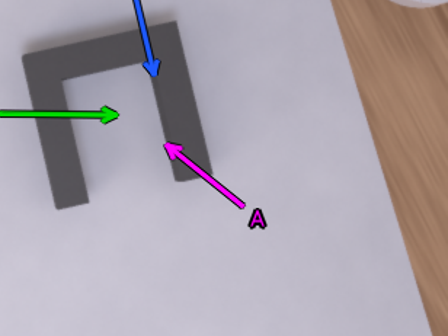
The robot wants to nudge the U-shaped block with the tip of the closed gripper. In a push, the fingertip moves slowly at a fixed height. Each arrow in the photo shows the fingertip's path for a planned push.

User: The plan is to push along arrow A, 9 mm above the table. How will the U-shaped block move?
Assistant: It slides along with almost no turn.
